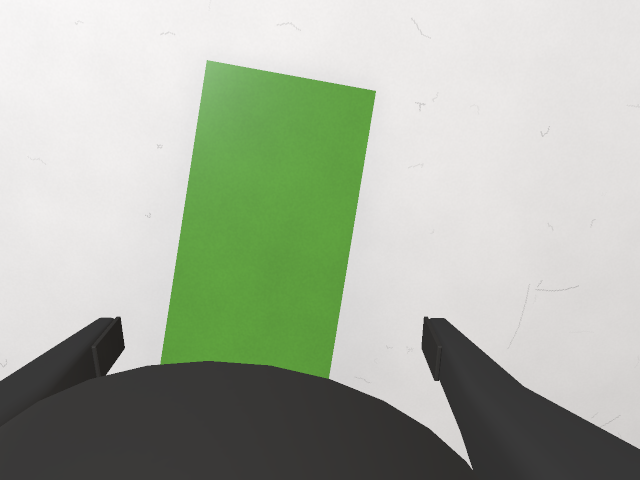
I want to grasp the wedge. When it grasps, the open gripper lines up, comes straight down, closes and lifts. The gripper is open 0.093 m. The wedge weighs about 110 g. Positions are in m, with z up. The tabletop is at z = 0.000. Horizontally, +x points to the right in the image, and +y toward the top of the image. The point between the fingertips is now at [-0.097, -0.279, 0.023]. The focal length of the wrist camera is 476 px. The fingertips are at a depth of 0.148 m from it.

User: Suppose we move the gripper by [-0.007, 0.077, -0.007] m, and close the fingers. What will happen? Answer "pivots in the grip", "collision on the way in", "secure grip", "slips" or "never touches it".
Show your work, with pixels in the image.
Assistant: Open fingertips: [71, 68] and [411, 70]
Their height above the table: 0.016 m
Way in: clear.
Between the pads: nothing. They close 0.010 m short of it.
Answer: never touches it
